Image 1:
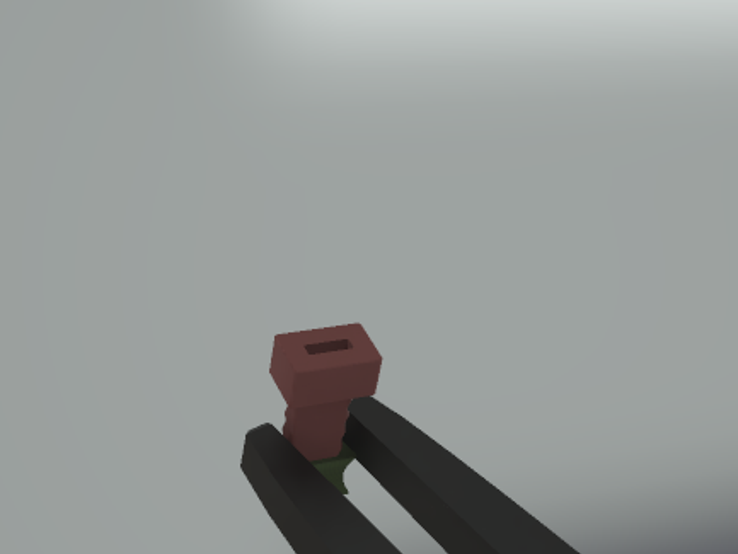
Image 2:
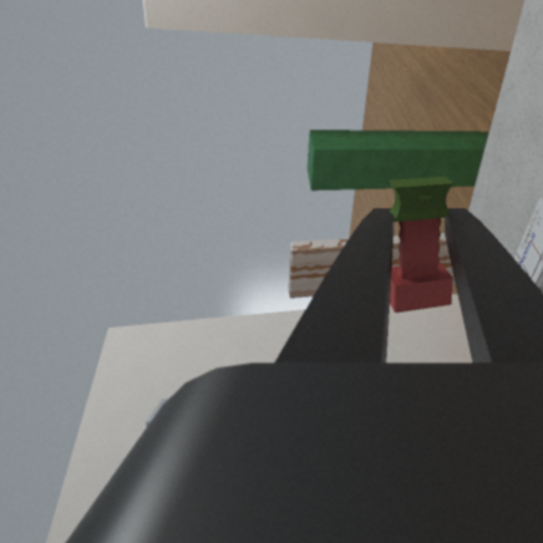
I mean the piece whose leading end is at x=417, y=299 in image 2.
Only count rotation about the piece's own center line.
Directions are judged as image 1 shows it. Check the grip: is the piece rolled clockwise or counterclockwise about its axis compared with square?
Clockwise
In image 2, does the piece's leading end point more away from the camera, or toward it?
Away
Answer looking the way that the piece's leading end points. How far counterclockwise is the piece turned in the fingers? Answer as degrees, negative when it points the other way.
17
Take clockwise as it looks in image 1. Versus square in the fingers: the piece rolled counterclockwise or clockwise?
Clockwise
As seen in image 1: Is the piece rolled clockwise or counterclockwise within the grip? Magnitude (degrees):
Clockwise, 17 degrees
